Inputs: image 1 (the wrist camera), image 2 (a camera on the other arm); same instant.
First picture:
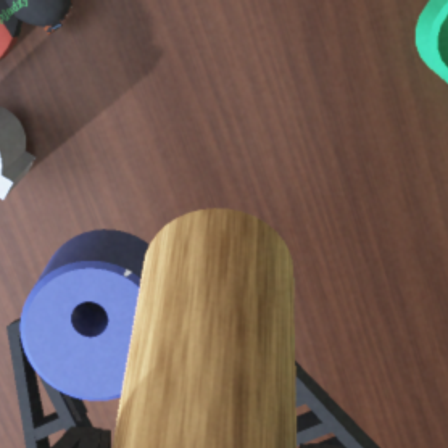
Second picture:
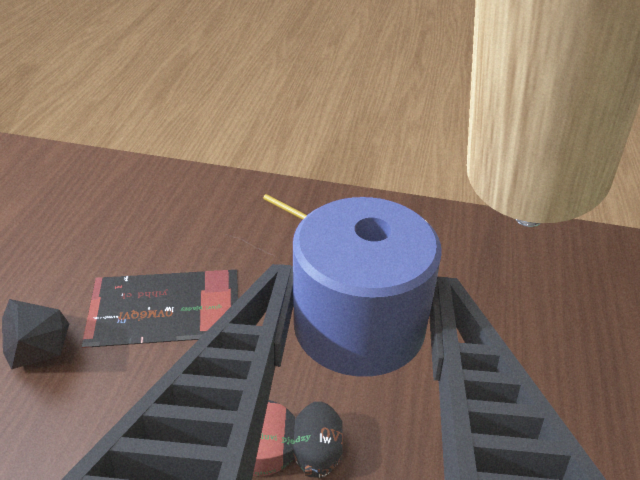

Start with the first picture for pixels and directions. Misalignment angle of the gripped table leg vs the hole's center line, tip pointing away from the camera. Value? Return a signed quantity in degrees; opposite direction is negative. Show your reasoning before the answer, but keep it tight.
If it were straight, the gripped table leg would be seen about 15° from end-on
It's seen about 32° from end-on
Its tail end leans 32 - 15 = 17° away from the camera, so its tip points towards the camera
Answer: -17
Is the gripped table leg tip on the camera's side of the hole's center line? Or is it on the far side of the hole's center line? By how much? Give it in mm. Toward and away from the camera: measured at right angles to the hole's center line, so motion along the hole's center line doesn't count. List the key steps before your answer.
The first picture: tip at (221, 226), hole at (89, 319)
The second picture: tip at (529, 215), hole at (372, 229)
Let g be the gap along the axis, d the offset away from the first picture's camera, and s the offset to the right in the first picture
s ≈ 19.3 mm
In the first picture it looks -24.3 mm out along the axis: 0.36 g + 0.92 d - 0.13 s = -24.3
In the second picture it looks 5.8 mm out along the axis: 0.76 g - 0.49 d - 0.41 s = 5.8
Solving: g = 2.2 mm, d = -24.6 mm
Answer: camera's side, 24.6 mm
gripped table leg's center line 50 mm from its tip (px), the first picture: (207, 411)
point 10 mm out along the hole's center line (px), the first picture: (82, 337)
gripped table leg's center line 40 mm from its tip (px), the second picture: (559, 54)
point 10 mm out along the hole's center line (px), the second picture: (376, 188)
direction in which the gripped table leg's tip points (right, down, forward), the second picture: [0.15, 0.56, 0.81]
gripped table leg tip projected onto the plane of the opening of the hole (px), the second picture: (526, 223)
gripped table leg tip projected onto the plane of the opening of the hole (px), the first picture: (221, 223)
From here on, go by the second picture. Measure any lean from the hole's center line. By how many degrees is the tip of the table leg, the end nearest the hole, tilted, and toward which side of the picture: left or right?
6° to the right
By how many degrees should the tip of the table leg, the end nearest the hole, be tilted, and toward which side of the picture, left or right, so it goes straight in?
6° to the left
